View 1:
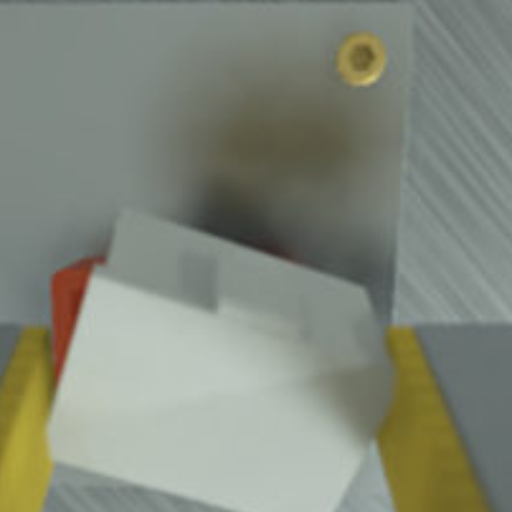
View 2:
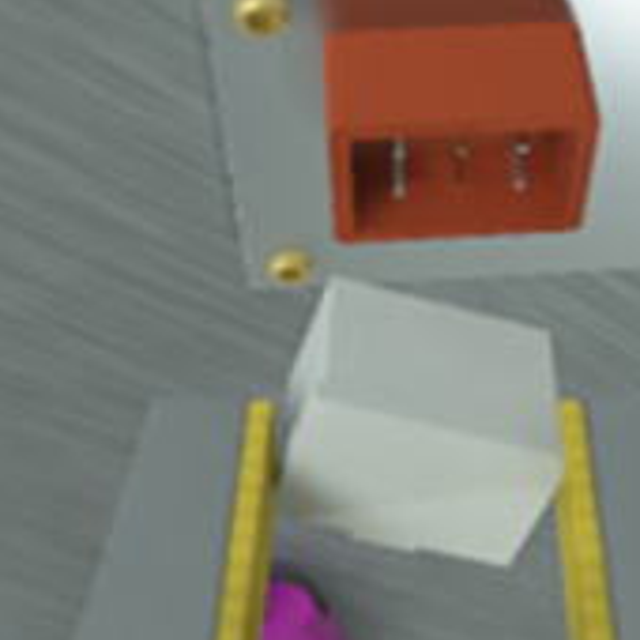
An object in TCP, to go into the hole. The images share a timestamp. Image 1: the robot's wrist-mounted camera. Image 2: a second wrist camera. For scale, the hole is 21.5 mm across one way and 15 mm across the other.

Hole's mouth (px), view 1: (174, 363)
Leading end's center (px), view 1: (217, 322)
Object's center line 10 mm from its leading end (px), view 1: (217, 379)
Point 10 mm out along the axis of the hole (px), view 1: (162, 387)
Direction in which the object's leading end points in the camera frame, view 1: [0.00, -0.54, 0.84]
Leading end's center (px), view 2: (416, 355)
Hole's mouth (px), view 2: (461, 182)
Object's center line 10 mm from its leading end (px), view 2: (416, 437)
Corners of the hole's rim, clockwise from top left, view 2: (349, 140), (579, 128), (563, 221), (353, 232)
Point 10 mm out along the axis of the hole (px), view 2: (472, 269)
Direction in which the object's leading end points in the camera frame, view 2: [0.00, -0.57, 0.82]
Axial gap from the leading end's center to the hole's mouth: 15 mm
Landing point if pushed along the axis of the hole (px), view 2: (405, 227)
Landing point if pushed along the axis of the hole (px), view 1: (228, 297)
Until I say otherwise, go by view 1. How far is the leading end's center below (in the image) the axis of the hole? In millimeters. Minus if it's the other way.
-7
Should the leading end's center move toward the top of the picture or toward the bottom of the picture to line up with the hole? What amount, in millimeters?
7 mm down
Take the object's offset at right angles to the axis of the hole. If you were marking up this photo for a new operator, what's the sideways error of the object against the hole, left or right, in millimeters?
Right, 6 mm
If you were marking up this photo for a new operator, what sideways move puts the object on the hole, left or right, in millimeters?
Left, 6 mm
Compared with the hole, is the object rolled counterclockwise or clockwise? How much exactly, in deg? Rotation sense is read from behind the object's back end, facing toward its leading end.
19 deg clockwise
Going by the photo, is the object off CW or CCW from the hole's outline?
It's off 19° CW.
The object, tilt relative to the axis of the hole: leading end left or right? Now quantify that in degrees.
4 deg left
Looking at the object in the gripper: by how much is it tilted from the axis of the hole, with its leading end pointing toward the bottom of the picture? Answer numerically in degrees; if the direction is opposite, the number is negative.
-16
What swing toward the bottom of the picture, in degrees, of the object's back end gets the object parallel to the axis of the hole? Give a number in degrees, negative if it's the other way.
-16
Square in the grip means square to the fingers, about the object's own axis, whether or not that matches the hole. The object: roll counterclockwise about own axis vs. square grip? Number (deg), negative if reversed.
-19
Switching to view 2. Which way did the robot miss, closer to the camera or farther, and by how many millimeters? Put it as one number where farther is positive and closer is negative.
+7 mm
